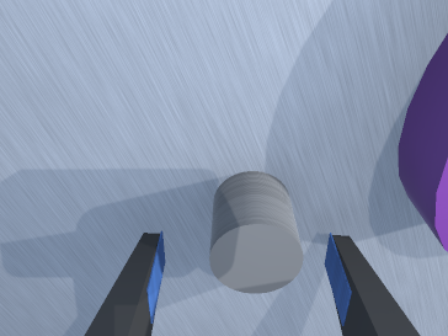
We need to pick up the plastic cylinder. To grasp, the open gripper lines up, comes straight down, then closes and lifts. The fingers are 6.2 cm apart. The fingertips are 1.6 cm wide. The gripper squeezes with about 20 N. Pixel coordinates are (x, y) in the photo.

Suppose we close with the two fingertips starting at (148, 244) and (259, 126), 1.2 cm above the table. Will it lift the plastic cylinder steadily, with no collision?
No.
